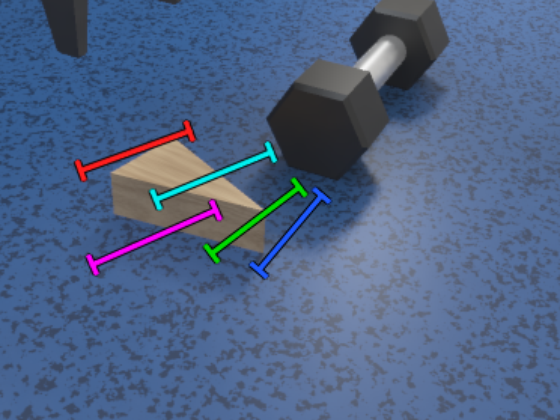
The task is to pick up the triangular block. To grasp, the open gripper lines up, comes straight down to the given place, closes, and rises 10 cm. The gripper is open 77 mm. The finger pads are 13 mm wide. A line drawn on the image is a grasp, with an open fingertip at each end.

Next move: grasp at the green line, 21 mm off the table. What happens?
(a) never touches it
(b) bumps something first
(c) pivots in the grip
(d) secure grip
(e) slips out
d
